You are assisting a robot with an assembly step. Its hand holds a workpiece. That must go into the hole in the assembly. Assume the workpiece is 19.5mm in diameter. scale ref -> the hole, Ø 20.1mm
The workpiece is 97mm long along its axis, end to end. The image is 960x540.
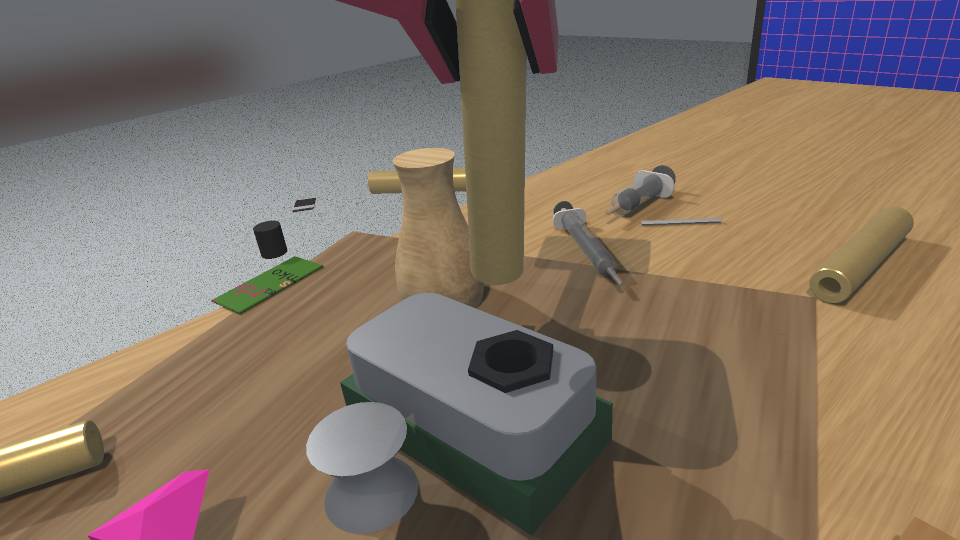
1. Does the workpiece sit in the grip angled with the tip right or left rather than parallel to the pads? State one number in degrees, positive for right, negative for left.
-8.2

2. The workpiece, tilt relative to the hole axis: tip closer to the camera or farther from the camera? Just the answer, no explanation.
farther

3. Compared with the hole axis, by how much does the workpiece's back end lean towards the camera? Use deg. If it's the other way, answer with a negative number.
9.5

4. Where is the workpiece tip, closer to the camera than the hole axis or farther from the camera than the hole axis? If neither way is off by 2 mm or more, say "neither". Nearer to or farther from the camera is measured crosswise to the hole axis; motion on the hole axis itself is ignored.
farther

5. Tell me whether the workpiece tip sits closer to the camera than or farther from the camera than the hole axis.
farther

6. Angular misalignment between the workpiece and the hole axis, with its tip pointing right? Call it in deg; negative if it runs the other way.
-3.0

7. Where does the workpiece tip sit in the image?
(497, 268)

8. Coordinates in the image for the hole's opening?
(511, 355)

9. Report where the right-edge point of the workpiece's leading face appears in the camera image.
(523, 267)

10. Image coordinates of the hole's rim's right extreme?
(538, 353)

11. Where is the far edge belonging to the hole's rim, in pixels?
(509, 339)

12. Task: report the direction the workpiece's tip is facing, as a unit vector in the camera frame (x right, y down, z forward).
[0.04, 0.78, 0.62]

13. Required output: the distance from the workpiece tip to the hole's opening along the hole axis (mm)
28.6 mm

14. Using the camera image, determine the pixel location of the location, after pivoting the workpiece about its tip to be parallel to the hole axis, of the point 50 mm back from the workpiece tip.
(485, 135)

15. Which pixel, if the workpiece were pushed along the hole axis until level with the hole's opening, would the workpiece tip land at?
(502, 331)
